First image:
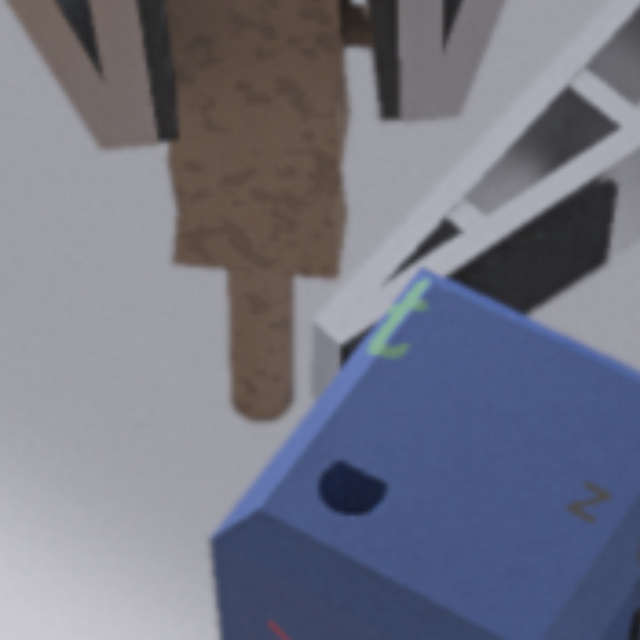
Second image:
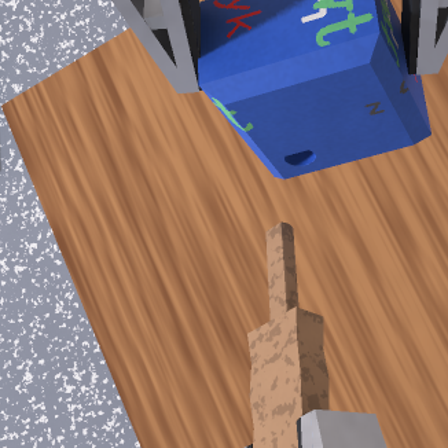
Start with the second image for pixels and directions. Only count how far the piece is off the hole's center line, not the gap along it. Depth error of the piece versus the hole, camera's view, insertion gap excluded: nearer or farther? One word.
farther
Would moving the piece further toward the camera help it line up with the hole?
Yes
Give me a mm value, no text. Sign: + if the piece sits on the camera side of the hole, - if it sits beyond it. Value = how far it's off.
-3.8
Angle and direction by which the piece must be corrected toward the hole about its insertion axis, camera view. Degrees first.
26.1° clockwise
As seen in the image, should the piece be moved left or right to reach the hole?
Right
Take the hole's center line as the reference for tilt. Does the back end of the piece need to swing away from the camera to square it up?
Yes
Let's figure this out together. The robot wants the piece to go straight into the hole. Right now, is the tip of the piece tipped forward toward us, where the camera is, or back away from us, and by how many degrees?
Back away from us, 3.2 degrees.
